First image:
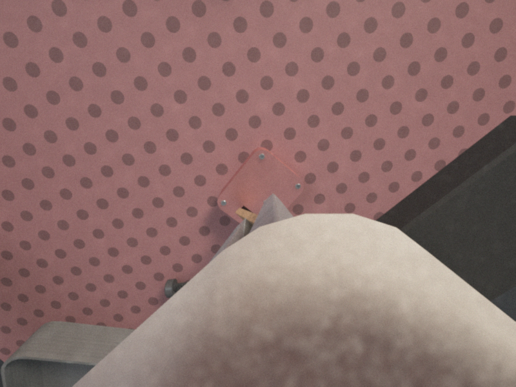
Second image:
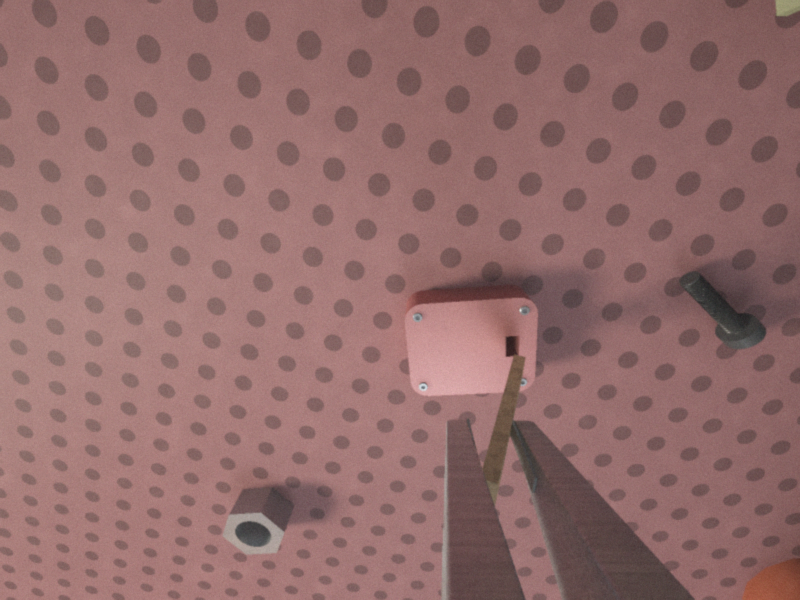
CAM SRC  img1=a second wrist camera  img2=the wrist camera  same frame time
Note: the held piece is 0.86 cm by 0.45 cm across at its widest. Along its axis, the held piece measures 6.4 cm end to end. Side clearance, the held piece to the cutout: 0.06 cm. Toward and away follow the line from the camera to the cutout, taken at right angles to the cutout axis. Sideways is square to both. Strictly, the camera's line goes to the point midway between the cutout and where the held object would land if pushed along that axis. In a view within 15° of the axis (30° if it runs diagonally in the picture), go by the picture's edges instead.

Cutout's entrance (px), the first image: (246, 212)
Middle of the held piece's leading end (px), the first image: (241, 214)
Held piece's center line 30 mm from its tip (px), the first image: (251, 219)
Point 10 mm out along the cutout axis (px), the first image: (246, 217)
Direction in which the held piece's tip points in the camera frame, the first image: [-0.26, -0.01, 0.97]
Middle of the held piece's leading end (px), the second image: (518, 364)
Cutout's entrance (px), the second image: (512, 346)
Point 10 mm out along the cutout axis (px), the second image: (518, 358)
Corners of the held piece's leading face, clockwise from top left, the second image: (514, 354), (525, 356), (522, 375), (511, 372)
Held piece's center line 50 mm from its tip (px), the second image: (496, 453)
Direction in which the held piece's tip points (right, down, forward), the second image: [0.40, -0.36, 0.84]
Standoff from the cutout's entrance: 9 mm
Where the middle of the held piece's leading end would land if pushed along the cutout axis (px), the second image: (513, 354)
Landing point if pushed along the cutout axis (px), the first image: (241, 209)

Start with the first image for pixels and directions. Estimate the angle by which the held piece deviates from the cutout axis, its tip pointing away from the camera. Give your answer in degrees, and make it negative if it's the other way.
17

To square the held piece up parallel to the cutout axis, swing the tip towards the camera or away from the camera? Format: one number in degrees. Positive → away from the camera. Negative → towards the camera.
-17

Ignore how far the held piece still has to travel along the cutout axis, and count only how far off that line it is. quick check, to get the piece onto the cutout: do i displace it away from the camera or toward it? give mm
away from the camera, 2 mm

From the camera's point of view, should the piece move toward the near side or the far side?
Toward the far side.

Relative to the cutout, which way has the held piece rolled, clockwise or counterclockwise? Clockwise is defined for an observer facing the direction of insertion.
Clockwise

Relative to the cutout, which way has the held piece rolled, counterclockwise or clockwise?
Clockwise

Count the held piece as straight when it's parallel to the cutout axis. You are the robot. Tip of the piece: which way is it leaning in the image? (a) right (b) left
b

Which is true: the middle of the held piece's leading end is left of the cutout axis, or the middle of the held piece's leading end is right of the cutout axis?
Left

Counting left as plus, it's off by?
3 mm
